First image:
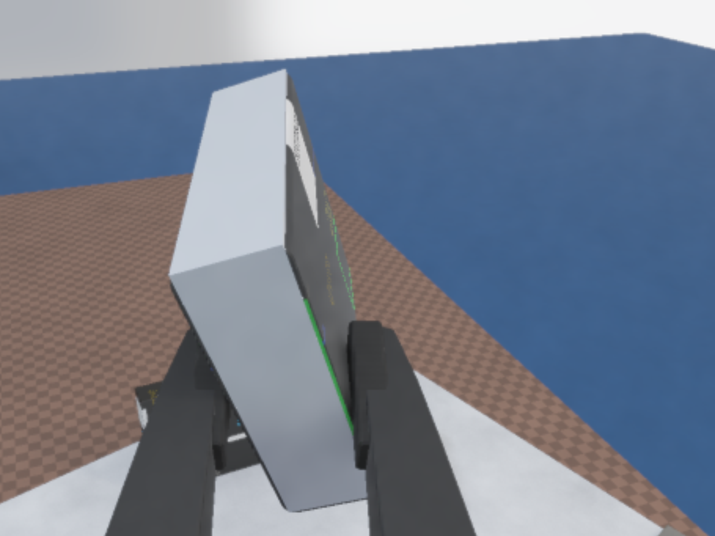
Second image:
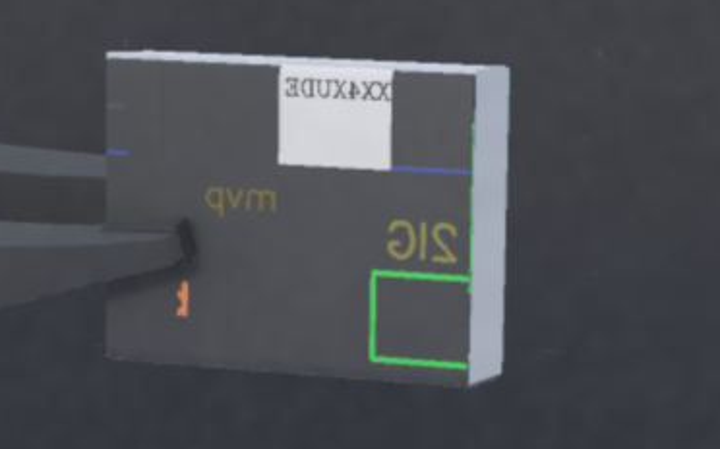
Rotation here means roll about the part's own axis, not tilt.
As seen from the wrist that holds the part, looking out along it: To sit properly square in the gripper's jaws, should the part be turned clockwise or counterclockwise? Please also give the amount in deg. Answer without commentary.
Clockwise, 17.3°

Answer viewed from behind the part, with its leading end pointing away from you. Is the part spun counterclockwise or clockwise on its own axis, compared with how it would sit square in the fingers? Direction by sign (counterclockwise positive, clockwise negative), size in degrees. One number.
+17.3

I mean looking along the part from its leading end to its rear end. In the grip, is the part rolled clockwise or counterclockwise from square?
Clockwise

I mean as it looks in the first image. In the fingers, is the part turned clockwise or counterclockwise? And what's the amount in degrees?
Counterclockwise, 17.3°
